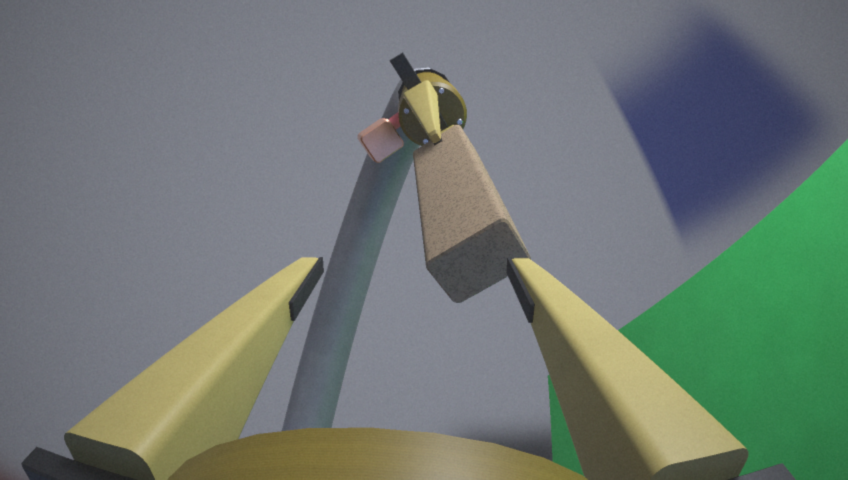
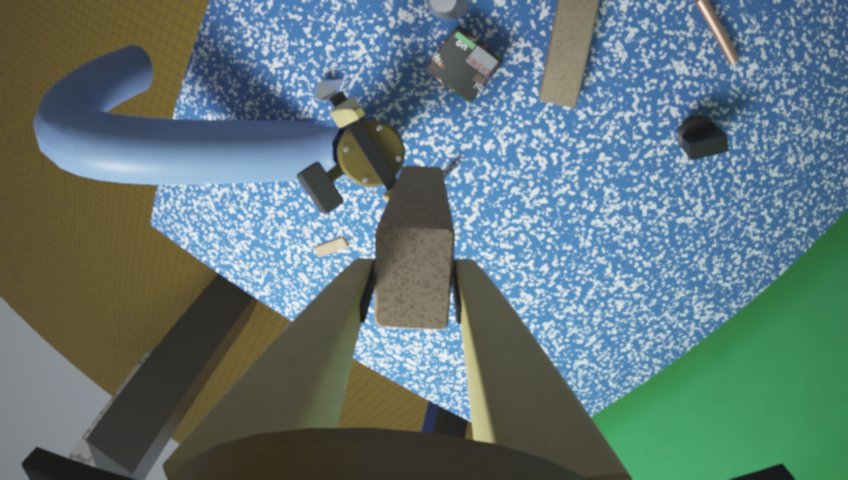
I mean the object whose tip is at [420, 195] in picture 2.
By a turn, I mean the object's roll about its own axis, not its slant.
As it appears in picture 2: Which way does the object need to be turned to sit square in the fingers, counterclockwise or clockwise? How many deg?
Counterclockwise, 3°
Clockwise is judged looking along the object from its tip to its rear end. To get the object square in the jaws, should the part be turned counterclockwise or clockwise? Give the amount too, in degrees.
Clockwise, 3°
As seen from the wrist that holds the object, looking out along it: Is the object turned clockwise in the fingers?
Yes
